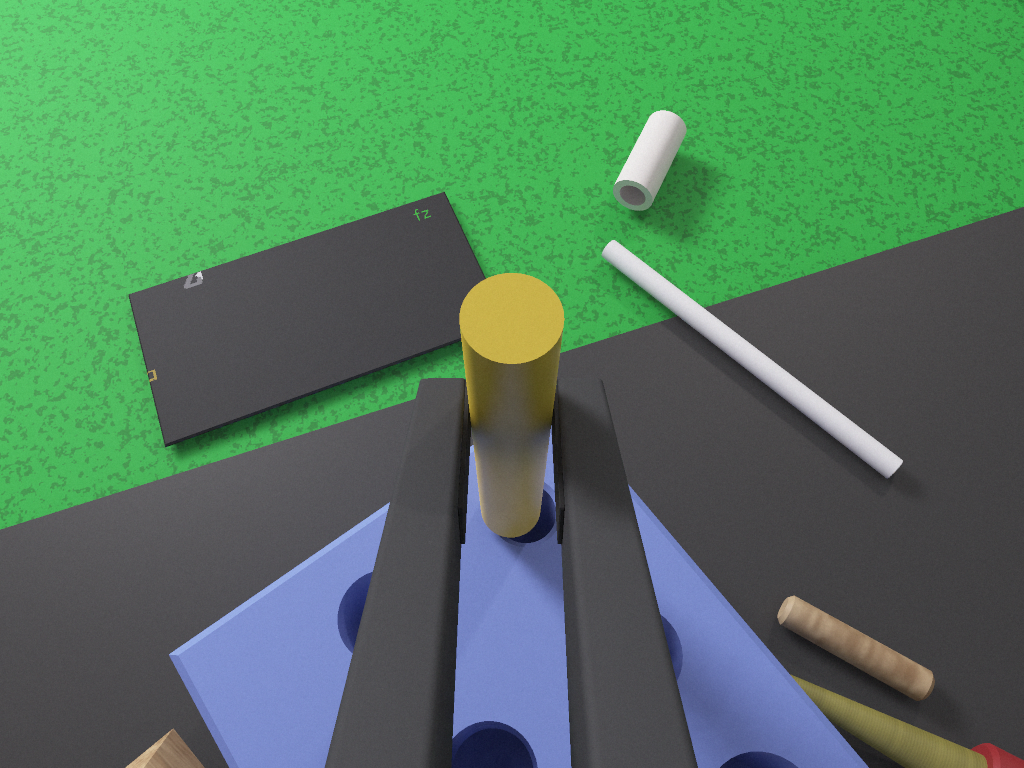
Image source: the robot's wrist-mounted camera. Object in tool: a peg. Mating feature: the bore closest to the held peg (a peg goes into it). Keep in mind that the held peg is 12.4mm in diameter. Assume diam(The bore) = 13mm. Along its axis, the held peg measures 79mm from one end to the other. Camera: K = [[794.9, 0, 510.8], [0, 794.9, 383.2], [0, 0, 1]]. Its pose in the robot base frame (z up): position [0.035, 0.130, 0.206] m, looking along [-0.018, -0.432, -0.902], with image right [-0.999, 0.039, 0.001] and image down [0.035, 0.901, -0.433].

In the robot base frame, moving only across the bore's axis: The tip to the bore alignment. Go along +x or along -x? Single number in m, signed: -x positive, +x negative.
0.0031

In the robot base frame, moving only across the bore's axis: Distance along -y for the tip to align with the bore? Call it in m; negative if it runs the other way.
-0.0003

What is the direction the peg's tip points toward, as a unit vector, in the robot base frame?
[0.00, 0.00, -1.00]

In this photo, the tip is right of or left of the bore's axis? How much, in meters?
Left, 0.0031 m

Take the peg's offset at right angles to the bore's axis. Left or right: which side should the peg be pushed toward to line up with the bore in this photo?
right

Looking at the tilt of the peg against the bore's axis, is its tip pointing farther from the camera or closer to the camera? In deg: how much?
0°

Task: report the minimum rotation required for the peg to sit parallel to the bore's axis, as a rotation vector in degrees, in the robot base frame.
[0, 0, 0]

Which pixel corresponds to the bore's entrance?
(525, 511)

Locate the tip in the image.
(510, 508)

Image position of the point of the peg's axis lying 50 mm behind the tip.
(511, 412)

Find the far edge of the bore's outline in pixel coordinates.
(526, 481)

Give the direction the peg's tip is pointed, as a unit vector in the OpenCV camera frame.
[0.00, 0.43, 0.90]

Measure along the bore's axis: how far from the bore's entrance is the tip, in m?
0.0018 m

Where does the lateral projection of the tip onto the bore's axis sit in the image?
(525, 508)

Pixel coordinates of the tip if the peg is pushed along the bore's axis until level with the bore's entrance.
(510, 510)
